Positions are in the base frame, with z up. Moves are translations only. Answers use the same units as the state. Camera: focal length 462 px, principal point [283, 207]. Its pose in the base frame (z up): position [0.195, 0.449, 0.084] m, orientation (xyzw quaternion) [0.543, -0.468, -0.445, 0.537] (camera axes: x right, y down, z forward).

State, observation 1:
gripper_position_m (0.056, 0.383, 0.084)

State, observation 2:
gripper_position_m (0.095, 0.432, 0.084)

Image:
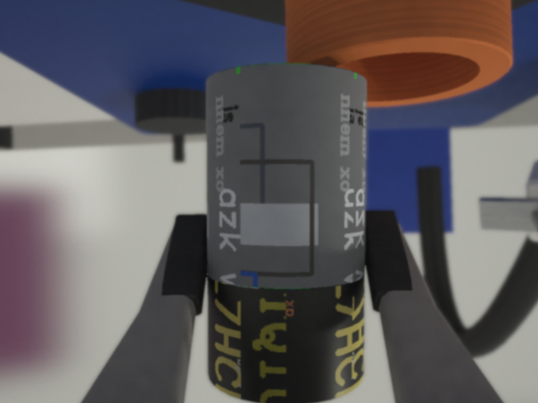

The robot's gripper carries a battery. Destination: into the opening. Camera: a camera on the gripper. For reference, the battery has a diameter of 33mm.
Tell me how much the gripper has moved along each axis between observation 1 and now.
(0.039, 0.049, 0.000)

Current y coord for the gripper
0.432

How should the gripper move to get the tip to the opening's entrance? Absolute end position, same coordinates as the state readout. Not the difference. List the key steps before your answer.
Now at (0.095, 0.432, 0.084)
Move by (-0.003, -0.025, -0.002)
x: 0.095 - 0.003 = 0.092
y: 0.432 - 0.025 = 0.407
z: 0.084 - 0.002 = 0.082
Final answer: (0.092, 0.407, 0.082)
